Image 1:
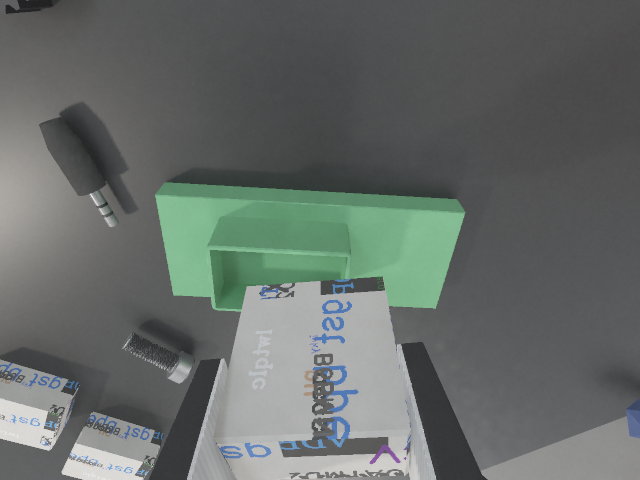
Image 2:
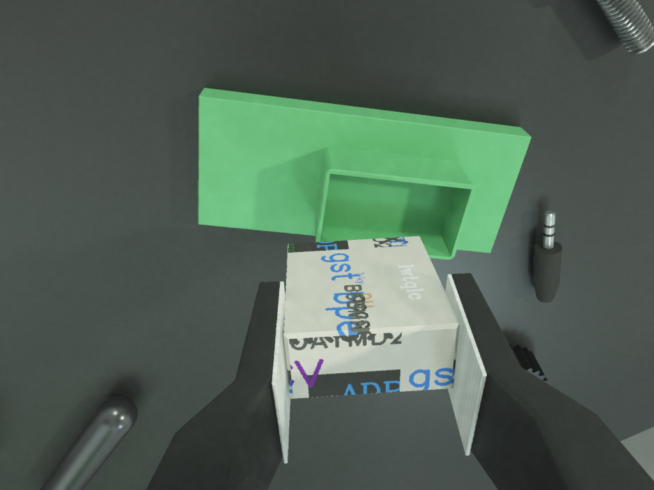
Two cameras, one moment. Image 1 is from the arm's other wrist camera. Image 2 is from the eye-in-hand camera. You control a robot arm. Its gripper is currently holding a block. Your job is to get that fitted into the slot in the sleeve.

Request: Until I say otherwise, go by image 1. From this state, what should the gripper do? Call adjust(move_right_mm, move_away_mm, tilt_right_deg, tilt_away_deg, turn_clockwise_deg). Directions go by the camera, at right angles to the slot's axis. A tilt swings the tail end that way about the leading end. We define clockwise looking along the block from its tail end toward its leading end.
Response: adjust(-11.2, 7.7, 0, -4, 10)
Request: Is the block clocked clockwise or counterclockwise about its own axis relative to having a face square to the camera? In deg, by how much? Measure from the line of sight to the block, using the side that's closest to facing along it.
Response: counterclockwise, 6.8 degrees
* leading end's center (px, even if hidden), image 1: (317, 302)
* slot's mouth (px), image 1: (278, 283)
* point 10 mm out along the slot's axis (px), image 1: (275, 306)
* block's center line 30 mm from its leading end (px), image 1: (316, 415)
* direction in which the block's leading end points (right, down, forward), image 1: [0.01, -0.60, 0.80]
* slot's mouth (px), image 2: (393, 217)
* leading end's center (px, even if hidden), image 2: (354, 266)
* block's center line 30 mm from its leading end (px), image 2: (367, 338)
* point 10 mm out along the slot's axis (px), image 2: (399, 235)
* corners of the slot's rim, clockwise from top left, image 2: (330, 173), (471, 189), (450, 257), (319, 244)
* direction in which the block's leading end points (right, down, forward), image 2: [-0.05, -0.46, 0.89]
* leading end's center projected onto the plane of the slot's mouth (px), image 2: (349, 236)
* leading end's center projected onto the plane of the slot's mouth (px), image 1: (317, 266)
